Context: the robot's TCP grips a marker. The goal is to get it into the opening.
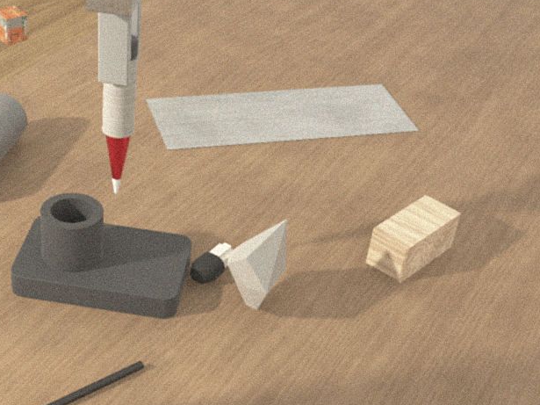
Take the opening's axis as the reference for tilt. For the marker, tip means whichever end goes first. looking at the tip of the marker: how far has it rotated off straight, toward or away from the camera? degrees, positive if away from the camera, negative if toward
-3.0°
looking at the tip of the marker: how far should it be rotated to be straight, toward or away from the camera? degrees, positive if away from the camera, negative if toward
+3.0°
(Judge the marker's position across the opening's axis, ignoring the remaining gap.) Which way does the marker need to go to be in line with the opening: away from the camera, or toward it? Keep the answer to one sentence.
It needs to go away from the camera.
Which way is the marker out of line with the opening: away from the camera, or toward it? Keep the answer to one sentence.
It is out of line toward the camera.
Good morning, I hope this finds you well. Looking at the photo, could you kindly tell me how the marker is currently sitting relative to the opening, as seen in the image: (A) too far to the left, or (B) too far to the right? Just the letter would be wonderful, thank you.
B
